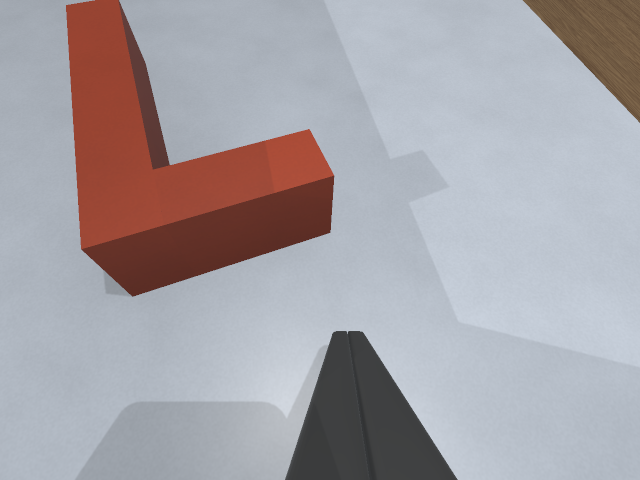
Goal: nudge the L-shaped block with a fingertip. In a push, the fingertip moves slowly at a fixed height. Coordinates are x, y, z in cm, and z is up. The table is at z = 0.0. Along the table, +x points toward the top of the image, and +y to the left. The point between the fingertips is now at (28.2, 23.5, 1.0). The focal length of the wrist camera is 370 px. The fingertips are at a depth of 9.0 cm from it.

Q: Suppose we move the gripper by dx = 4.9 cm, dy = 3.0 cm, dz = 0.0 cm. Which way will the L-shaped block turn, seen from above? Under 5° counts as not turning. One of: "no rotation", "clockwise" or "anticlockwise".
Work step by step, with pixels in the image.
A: The push goes from (347, 343) to (246, 185).
In the image, it goes mostly up.
The center of mass is at (156, 145). Projected to the push's height, it's at (160, 154).
The push's line passes right of the center of mass.
Pushing up, right of the center of mass, turns it counterclockwise.
Answer: anticlockwise

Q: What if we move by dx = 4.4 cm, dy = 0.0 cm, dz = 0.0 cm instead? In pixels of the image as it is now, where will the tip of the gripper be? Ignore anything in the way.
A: (341, 199)
